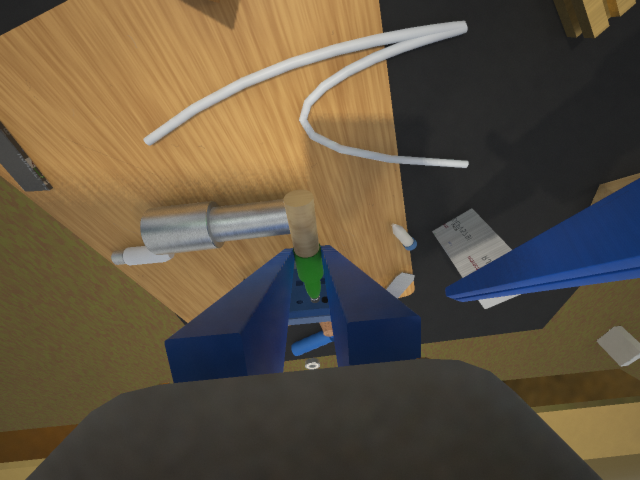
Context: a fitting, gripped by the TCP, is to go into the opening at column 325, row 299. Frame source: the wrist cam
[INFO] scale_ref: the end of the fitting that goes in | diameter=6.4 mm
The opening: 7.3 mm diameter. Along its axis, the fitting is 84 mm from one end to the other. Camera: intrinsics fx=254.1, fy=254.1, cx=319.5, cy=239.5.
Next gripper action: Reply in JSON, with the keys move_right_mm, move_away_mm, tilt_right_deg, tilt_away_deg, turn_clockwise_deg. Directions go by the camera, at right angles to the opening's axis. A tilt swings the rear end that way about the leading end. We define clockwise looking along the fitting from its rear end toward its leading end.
{"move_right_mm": 7.9, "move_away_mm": 29.3, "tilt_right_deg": 2, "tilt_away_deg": 3, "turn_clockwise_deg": 0}
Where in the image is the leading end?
[315, 299]
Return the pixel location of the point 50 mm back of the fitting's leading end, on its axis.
[306, 248]
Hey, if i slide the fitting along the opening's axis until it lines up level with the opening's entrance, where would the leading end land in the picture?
[318, 330]
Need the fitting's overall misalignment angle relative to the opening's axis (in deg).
3 degrees
